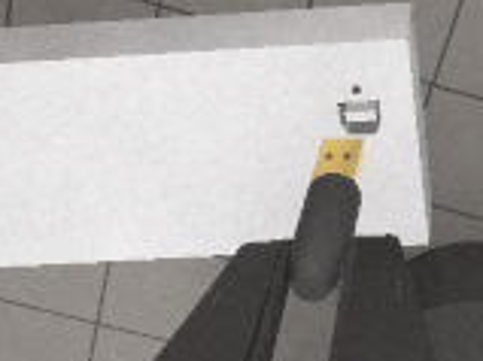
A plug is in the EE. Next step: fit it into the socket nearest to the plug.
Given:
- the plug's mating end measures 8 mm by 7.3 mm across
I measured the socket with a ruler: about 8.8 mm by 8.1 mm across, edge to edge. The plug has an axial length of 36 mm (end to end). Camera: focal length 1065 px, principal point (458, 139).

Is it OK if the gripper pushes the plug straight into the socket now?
Not yet. Tilt the plug's tail end 2° right and 9° closer to the camera, pivoting on its tip. Shift the plug 1 mm right and 3 mm farther from the camera. Then slide it straight in.

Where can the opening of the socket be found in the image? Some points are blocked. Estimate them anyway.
(360, 118)

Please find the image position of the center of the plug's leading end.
(346, 152)

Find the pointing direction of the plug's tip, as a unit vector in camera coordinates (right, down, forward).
[0.08, -0.62, 0.78]

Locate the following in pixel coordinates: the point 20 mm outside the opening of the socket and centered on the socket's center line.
(351, 166)

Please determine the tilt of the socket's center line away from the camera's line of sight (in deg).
29°

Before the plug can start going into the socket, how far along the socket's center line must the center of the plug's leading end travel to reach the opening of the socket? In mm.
20 mm

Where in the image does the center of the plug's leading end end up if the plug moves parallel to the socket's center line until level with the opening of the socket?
(356, 103)

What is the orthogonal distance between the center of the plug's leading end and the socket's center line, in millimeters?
4 mm
